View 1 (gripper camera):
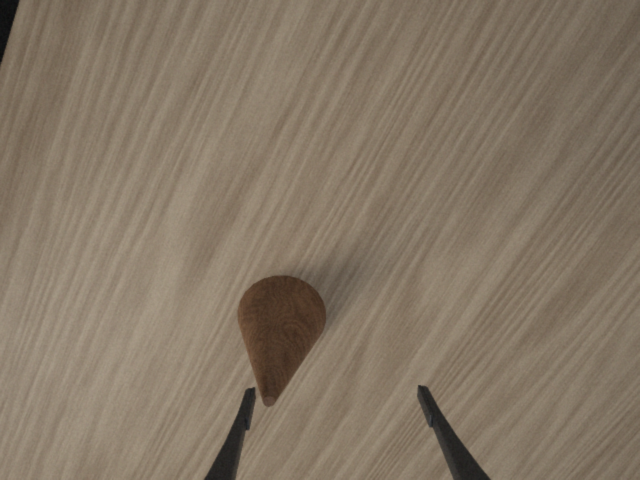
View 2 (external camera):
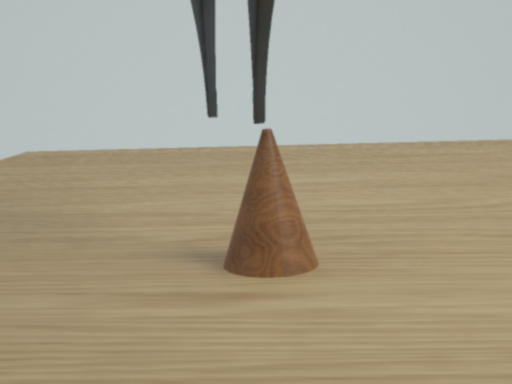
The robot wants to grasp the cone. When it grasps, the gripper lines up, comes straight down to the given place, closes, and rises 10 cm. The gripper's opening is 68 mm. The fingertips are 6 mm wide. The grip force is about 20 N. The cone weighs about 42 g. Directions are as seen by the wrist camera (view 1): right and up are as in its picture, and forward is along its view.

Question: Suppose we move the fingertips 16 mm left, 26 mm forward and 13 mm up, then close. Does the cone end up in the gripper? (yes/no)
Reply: no
